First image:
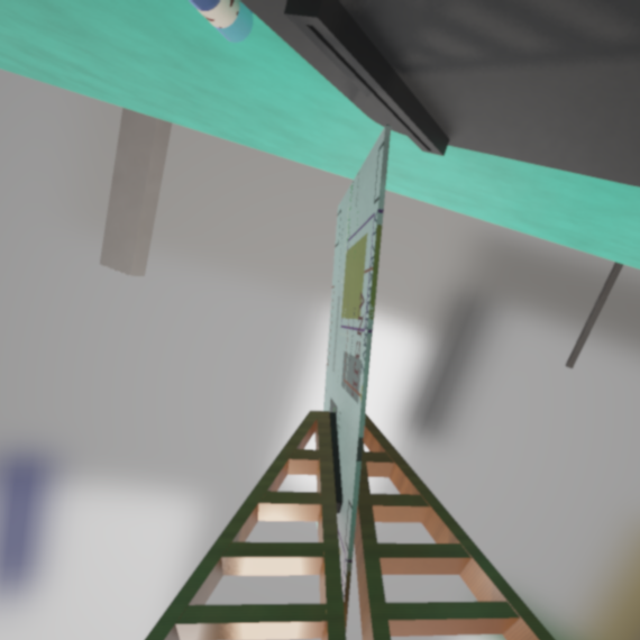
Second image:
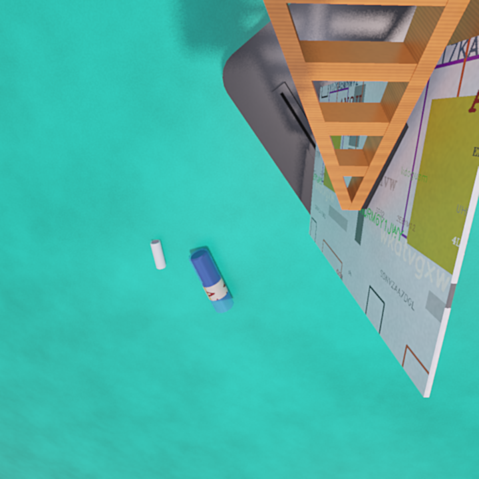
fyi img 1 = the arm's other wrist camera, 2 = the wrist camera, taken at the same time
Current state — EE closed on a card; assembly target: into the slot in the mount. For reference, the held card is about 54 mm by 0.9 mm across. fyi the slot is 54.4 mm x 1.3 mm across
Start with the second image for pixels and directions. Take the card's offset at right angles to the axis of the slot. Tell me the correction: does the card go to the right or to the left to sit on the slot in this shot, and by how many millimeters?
To the right, 1.3 millimeters

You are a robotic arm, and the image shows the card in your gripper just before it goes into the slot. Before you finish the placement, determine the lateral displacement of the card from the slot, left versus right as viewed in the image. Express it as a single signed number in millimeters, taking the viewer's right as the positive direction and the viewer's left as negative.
-1.3 mm

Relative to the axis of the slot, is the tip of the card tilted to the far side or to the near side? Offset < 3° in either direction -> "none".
far side

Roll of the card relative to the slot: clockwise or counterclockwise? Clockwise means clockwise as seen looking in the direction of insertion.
clockwise

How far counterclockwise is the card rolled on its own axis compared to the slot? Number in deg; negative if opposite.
-36.4

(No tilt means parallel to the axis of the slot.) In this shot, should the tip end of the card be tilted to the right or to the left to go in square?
It should be tilted to the right.

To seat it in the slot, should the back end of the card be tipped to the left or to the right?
left

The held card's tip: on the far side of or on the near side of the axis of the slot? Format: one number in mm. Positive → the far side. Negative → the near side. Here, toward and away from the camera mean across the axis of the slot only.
1.5

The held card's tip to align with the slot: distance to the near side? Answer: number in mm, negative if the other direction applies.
1.5

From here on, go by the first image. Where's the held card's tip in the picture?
(357, 176)

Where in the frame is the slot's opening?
(385, 104)

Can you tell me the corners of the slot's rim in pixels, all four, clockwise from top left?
(309, 28), (316, 29), (431, 150), (426, 149)

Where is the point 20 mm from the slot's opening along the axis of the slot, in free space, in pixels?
(353, 211)

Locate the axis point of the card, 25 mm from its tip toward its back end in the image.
(347, 301)

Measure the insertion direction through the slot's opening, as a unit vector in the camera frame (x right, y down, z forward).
[0.31, -0.90, -0.31]

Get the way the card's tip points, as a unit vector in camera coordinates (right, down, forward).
[0.08, -0.98, -0.17]

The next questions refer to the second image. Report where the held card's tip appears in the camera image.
(315, 165)

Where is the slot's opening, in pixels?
(318, 151)

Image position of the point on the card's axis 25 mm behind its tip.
(335, 176)

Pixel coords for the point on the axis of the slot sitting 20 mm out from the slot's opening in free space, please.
(319, 166)

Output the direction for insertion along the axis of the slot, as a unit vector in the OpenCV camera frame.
[0.18, -0.49, 0.85]

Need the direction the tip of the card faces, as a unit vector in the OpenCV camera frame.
[-0.03, -0.34, 0.94]

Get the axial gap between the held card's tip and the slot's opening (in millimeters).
13.4

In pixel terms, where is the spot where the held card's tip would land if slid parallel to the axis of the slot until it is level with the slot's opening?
(315, 155)

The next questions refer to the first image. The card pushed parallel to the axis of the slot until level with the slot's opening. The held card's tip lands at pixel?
(379, 104)

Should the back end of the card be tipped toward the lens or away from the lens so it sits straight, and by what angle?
Away from the lens, 9.1°

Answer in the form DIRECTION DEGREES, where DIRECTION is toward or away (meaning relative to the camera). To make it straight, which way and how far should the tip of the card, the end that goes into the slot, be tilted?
toward 9.1
